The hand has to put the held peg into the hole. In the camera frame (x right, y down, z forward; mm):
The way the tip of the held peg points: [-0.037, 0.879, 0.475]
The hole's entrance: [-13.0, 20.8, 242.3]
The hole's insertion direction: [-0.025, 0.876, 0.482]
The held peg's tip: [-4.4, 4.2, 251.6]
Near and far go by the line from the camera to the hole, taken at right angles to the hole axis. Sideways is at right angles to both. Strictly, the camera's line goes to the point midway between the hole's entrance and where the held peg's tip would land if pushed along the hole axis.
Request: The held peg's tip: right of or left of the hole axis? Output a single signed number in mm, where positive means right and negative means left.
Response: 8.8
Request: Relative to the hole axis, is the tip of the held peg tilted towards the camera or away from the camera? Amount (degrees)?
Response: 0°
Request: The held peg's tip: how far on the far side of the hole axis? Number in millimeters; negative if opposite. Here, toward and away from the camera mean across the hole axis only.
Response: 16.0
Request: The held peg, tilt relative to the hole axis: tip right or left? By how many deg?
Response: left, 1°
